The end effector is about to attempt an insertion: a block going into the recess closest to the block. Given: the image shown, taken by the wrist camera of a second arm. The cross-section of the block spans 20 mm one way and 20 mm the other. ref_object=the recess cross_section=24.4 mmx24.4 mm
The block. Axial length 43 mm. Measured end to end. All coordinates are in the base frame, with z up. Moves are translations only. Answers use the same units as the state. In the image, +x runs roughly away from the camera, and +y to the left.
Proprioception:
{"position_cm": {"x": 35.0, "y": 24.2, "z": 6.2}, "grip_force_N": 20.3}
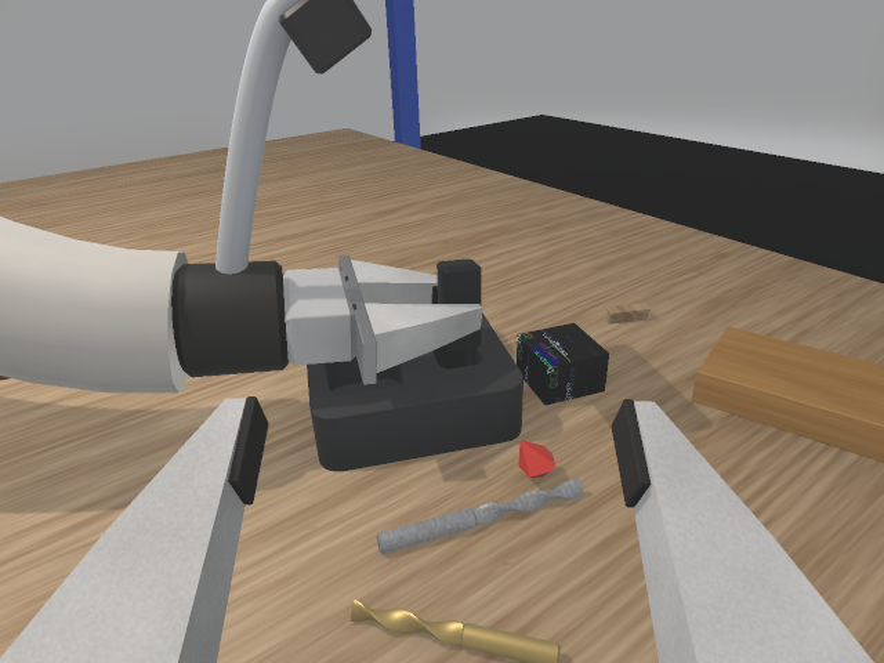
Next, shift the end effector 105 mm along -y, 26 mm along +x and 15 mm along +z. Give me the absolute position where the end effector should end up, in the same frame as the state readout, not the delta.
{"x": 37.6, "y": 13.7, "z": 7.7}
